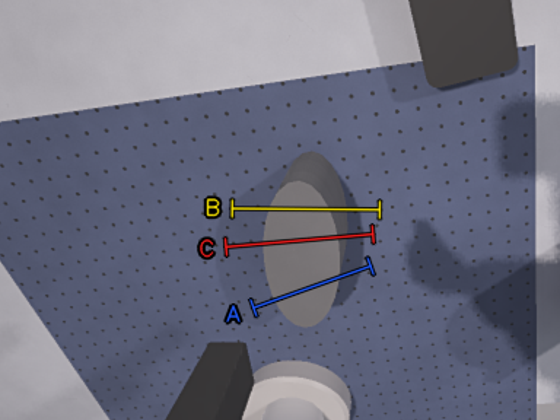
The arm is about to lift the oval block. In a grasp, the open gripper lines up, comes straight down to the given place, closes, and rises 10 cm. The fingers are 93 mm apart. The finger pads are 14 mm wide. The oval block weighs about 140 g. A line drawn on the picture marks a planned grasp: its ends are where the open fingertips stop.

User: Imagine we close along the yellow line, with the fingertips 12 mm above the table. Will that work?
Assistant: Yes
